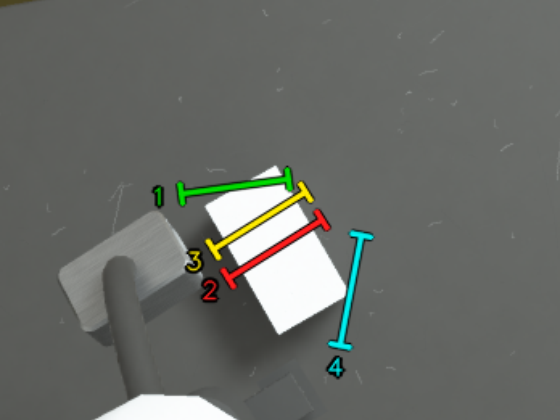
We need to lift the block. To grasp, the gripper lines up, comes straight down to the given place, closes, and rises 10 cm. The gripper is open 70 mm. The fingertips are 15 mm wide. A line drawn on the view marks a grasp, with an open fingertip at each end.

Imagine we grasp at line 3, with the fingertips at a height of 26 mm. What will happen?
It's held firmly, and lifts cleanly.
